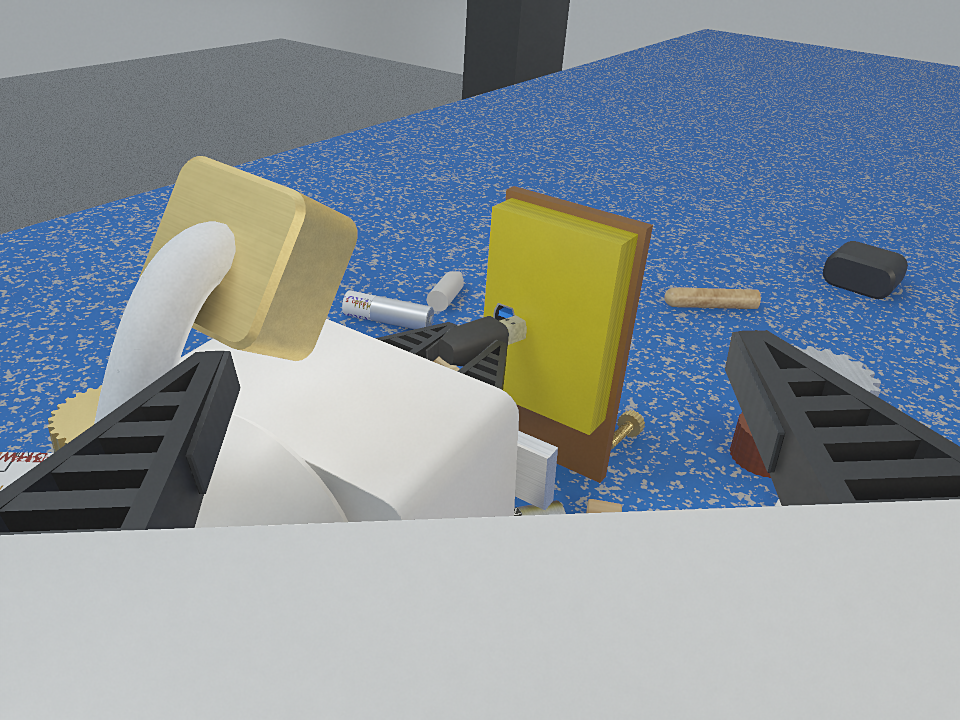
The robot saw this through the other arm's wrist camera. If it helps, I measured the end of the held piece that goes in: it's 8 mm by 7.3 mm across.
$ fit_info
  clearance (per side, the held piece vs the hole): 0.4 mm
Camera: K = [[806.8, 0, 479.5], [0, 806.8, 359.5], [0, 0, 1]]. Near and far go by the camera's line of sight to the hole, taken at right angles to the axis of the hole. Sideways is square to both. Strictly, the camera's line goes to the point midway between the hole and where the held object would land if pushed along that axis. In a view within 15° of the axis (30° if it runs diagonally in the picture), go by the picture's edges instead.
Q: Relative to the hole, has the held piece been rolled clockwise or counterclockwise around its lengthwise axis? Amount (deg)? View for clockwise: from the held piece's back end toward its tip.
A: 0 degrees
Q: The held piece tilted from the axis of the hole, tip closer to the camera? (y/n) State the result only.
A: Yes
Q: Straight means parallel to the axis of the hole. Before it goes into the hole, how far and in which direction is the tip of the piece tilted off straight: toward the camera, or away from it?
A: 11° toward the camera
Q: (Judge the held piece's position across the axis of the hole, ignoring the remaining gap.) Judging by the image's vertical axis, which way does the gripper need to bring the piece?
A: Up
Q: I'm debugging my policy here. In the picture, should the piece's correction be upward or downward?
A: Upward
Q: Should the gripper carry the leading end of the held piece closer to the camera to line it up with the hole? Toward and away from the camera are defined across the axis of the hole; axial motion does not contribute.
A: No
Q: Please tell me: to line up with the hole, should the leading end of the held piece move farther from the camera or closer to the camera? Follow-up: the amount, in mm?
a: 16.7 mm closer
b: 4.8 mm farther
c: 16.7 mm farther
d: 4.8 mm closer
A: b
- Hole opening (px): (504, 316)
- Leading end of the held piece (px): (520, 326)
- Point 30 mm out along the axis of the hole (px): (460, 344)
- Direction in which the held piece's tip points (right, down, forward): [0.77, -0.28, 0.58]
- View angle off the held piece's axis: 51 degrees
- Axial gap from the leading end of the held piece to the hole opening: 1.2 mm
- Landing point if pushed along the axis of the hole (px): (521, 325)
